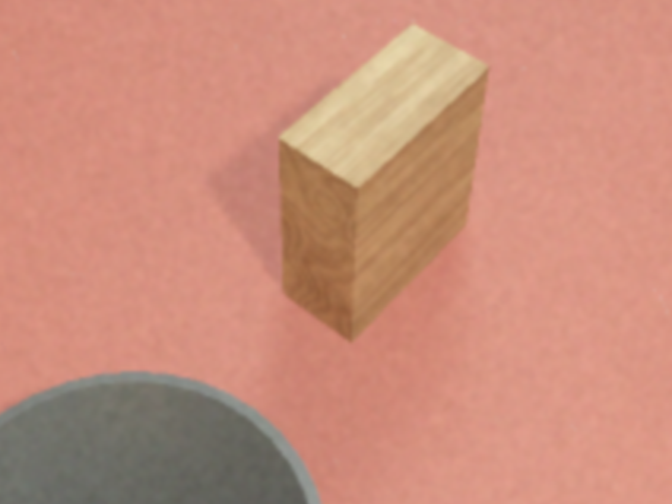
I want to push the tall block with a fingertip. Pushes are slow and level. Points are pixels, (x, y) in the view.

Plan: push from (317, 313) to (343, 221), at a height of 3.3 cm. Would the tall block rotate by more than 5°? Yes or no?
Yes
